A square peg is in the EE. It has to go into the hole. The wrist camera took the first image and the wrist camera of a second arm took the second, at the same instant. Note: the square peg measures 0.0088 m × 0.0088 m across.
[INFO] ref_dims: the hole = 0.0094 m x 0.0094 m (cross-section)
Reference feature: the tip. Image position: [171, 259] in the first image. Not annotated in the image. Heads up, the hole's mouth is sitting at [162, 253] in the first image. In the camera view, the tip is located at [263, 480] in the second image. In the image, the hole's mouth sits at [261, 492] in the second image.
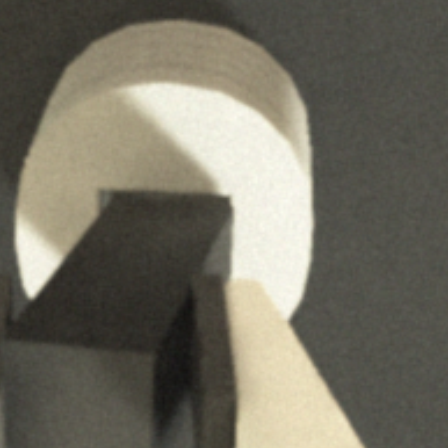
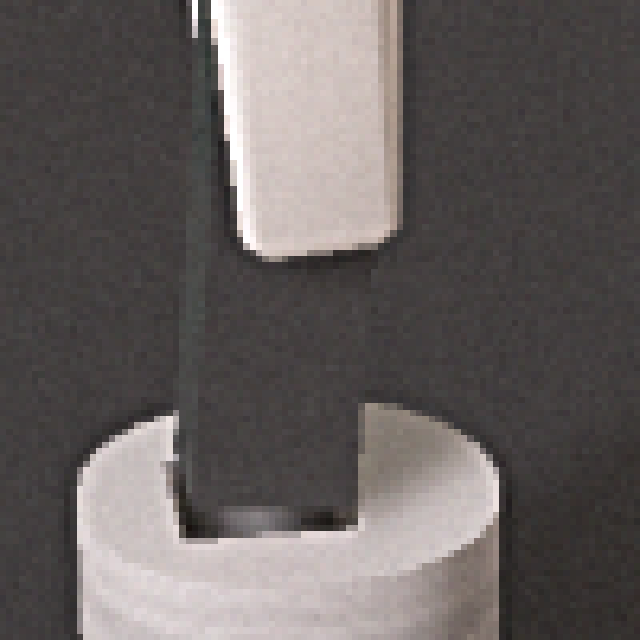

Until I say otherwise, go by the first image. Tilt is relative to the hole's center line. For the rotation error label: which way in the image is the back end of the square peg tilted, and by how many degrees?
Left, 8°

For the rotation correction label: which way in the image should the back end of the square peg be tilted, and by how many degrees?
Right, 8°

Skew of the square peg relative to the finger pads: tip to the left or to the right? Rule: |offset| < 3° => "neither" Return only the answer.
right

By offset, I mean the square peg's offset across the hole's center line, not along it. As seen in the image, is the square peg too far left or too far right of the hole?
Too far right

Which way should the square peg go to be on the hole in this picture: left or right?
left

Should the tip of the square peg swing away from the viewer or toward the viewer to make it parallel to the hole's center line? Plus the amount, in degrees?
toward, 4°
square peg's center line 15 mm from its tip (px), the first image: [128, 331]
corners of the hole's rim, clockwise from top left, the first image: [98, 190], [229, 195], [224, 315], [97, 309]
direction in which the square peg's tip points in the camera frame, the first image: [0.22, -0.33, 0.92]
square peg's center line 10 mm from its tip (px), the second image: [274, 303]
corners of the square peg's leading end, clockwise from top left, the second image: [173, 451], [332, 453], [356, 509], [192, 507]
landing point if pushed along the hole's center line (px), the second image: [264, 498]
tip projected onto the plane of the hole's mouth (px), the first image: [172, 253]

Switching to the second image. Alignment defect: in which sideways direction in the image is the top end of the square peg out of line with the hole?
Right

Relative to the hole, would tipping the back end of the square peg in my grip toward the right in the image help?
No
